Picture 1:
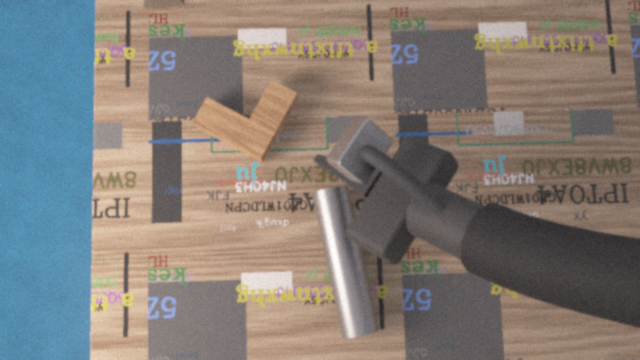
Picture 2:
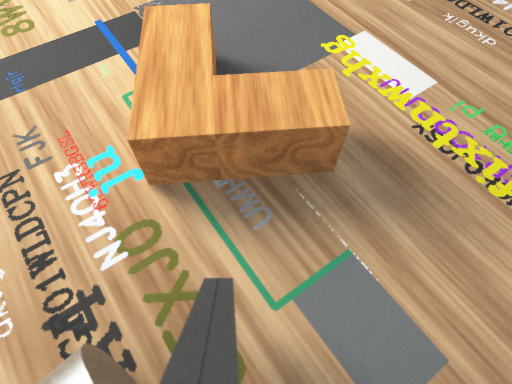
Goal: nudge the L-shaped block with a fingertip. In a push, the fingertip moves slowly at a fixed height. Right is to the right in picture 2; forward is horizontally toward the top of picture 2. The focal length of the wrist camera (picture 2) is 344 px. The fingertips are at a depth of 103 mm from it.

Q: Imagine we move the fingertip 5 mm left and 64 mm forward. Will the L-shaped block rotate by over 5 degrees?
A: No
